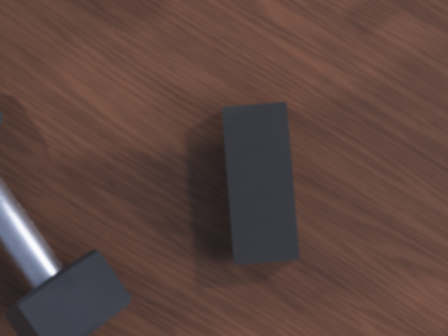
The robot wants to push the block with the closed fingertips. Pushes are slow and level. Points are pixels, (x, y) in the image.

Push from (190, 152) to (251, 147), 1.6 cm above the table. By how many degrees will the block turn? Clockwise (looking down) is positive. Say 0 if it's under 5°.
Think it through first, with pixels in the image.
In the image, it goes mostly right.
The center of mass is at (260, 183).
The push's line passes above the center of mass.
Pushing right, above the center of mass, turns it clockwise.
Answer: 28
